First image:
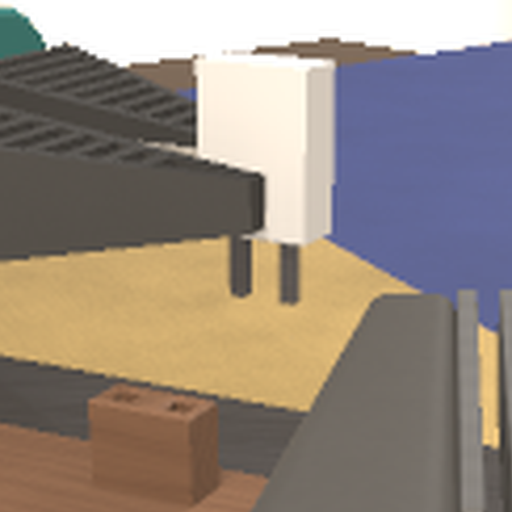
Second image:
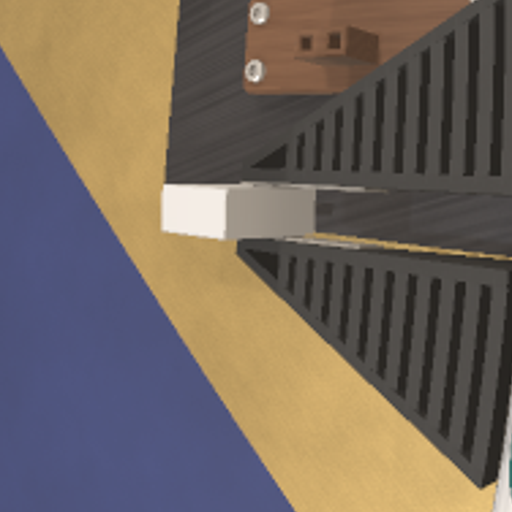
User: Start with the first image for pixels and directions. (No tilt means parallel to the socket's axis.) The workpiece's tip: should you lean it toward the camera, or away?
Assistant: away
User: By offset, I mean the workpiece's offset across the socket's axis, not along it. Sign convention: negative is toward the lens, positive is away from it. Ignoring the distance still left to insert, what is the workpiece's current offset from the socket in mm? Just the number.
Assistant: 32.8
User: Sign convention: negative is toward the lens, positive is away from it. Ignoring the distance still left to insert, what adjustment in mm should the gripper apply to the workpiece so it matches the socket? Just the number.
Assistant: -32.8
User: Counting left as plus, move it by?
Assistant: 15.6 mm
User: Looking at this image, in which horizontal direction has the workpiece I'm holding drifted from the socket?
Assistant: To the right.
